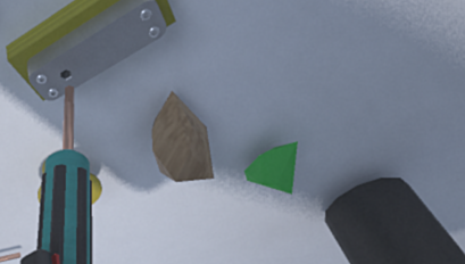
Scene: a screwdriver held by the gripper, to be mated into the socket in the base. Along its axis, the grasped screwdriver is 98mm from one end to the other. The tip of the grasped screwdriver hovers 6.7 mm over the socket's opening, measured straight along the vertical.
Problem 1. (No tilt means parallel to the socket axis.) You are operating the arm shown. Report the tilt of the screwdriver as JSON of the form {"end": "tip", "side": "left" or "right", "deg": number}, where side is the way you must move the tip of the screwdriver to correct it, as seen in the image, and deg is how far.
{"end": "tip", "side": "left", "deg": 11}

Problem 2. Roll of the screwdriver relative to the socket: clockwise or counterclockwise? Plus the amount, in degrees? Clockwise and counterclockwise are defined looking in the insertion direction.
Unclear from this view: somewhere between 15° clockwise and 17° counterclockwise. I'd look again from closer, or from another side.

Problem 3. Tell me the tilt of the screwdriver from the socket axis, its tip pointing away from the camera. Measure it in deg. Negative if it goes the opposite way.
-3

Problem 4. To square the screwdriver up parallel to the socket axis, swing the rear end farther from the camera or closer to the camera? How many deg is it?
Closer, 3°

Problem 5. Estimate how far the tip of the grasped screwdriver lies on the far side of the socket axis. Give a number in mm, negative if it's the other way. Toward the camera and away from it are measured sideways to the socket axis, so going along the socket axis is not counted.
2.3

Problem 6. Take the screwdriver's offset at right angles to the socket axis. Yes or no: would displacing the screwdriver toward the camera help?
Yes

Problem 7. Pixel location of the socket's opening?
(66, 75)

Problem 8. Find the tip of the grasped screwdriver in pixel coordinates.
(69, 88)

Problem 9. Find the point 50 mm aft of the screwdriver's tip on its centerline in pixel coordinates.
(66, 184)

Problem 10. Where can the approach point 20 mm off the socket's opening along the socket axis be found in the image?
(73, 105)

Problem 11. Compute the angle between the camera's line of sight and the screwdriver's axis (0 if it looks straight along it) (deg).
43°

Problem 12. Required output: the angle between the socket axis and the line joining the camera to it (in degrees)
37°

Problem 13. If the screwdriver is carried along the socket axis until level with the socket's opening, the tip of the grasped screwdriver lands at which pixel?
(67, 79)

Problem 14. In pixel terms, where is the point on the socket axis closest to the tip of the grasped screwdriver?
(68, 84)

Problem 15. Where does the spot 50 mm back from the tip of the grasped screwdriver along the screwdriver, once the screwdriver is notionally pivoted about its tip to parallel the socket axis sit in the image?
(90, 176)

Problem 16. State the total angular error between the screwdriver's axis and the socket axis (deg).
11°
